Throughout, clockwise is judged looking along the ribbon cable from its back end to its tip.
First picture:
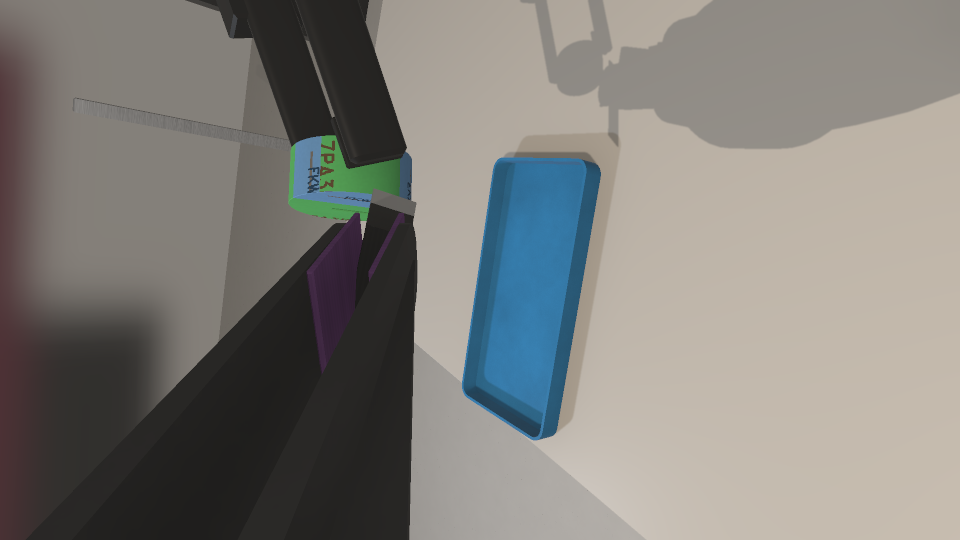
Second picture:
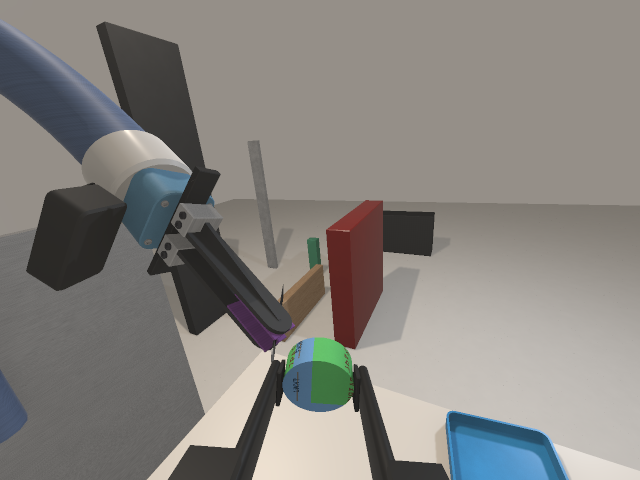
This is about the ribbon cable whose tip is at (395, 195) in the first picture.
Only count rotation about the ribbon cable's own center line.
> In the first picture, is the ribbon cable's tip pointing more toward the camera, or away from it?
away
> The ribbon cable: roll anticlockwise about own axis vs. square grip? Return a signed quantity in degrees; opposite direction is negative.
-30
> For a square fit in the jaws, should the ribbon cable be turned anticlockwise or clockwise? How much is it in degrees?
30 degrees anticlockwise
